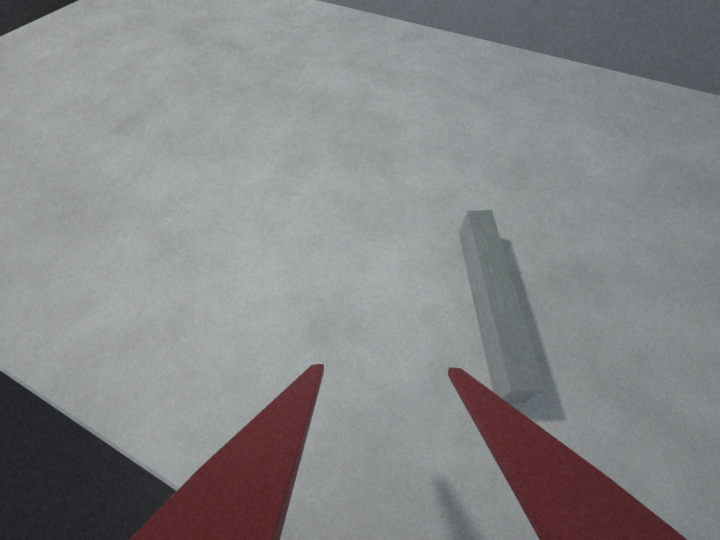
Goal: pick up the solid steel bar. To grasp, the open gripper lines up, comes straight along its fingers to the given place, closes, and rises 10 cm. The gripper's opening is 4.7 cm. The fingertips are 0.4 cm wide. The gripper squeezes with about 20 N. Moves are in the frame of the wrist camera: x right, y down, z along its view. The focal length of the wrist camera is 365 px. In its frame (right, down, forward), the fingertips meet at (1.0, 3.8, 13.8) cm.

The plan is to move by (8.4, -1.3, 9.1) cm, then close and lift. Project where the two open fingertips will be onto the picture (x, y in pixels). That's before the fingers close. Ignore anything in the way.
(472, 309) and (547, 310)

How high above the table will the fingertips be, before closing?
0.8 cm

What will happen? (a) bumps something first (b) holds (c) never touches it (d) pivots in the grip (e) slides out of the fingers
b
